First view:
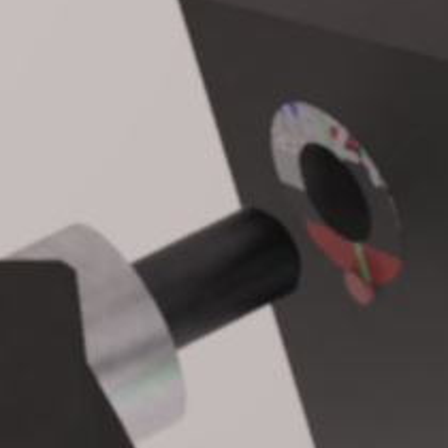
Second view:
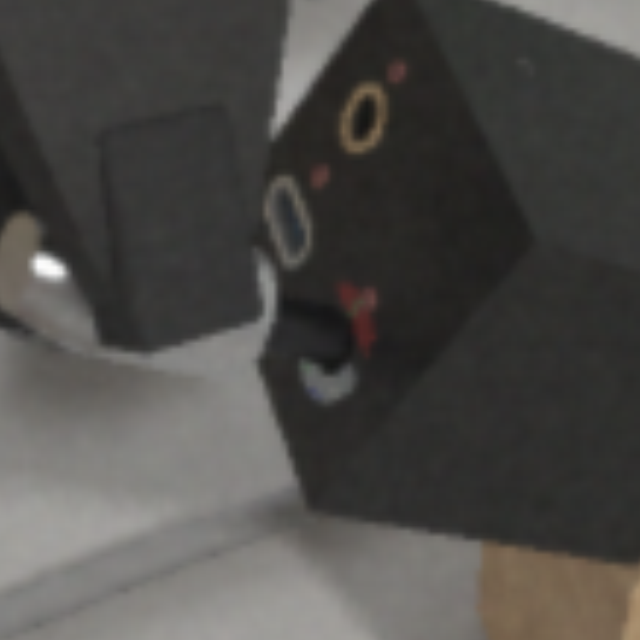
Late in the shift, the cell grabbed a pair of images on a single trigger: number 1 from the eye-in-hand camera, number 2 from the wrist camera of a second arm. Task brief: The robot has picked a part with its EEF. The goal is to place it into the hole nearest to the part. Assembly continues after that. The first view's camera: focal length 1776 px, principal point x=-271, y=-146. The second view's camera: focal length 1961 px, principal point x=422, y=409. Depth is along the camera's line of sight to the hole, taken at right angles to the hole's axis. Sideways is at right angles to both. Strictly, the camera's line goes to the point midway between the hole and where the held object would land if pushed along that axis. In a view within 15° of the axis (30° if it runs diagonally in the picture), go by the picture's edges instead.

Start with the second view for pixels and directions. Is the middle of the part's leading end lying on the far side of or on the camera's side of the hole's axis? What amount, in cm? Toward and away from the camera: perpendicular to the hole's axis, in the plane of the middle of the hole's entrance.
Camera's side, 0.39 cm
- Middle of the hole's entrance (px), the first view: x=334, y=192
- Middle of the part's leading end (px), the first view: x=279, y=243
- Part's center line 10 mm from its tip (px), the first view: x=136, y=315
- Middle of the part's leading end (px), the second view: x=336, y=338
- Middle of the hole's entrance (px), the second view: x=335, y=342
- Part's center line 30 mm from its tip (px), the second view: x=39, y=267
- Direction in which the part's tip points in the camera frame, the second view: [0.78, 0.17, 0.61]
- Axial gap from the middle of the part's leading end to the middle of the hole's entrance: 0.28 cm
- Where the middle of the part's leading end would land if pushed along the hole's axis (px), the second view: x=360, y=343
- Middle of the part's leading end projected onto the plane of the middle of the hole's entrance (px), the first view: x=318, y=224
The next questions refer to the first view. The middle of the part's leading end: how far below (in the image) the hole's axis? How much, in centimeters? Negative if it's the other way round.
0.12
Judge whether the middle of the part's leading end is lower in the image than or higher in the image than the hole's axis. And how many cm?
Lower, 0.12 cm
